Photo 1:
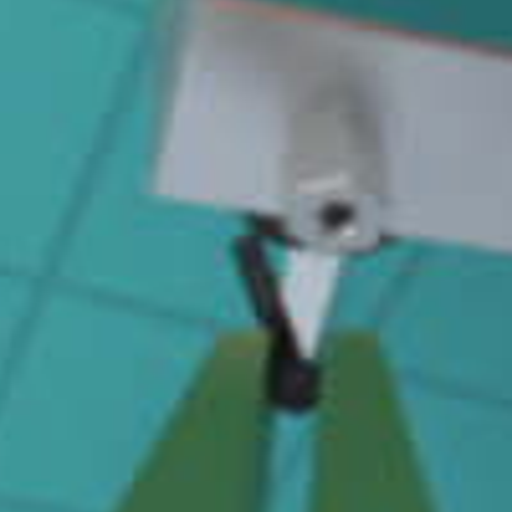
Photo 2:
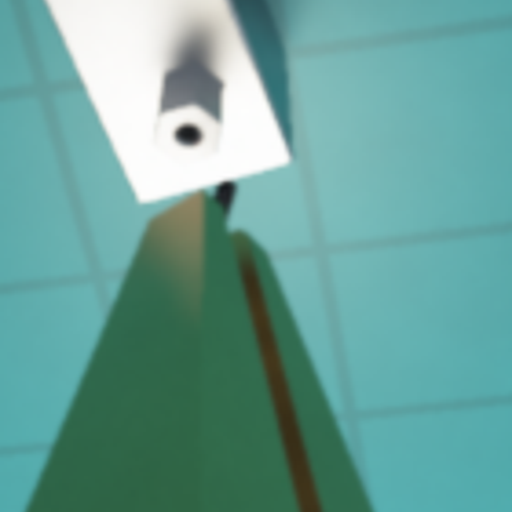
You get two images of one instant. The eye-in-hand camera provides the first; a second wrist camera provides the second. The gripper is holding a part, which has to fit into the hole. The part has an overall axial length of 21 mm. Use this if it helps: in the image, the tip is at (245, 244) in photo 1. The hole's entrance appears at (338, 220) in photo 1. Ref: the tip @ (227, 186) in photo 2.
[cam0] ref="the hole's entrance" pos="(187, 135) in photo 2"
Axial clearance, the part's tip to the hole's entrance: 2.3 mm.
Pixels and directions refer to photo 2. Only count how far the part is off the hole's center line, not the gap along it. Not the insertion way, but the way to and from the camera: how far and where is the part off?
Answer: 7 mm too far from the camera
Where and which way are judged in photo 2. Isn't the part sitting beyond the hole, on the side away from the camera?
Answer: Yes
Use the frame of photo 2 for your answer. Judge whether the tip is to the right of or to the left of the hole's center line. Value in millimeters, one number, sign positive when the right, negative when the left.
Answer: 6
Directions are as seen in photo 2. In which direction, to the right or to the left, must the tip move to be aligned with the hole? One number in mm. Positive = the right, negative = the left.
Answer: -6
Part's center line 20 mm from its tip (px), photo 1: (300, 389)
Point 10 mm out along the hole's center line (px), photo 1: (344, 289)
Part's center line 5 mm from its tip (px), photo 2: (221, 202)
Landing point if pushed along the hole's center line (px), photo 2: (227, 177)
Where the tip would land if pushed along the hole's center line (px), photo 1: (245, 228)
